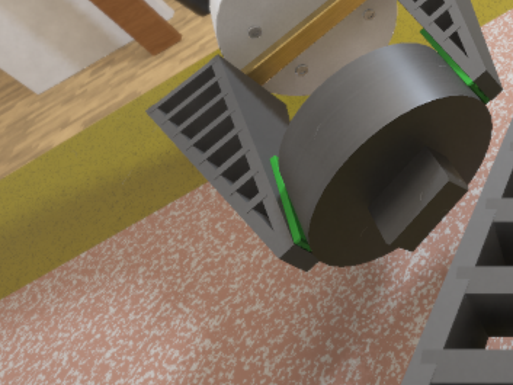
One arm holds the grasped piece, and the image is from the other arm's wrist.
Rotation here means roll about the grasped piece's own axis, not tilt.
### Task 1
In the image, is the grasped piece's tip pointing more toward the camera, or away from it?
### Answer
Toward
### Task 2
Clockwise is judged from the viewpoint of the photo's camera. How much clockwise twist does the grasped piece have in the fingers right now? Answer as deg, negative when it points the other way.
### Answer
-7
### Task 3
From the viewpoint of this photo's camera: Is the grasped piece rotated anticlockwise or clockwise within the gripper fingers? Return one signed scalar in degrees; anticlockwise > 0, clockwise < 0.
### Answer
+7
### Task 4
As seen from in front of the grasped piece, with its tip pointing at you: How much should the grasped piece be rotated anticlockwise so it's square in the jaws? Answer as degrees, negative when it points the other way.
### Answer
-7
